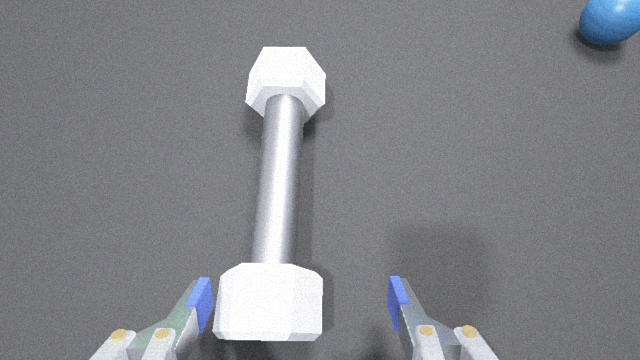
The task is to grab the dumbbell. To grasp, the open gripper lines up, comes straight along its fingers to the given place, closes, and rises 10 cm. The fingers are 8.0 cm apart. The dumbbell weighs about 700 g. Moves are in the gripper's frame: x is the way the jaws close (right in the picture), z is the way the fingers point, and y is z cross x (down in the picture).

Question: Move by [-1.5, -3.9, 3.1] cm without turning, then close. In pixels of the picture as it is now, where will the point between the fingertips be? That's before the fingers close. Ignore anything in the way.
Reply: [271, 188]

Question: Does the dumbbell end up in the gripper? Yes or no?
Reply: No

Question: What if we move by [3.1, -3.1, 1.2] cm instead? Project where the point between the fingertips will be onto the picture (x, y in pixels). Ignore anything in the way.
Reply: [367, 216]

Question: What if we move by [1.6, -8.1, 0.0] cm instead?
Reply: [337, 111]
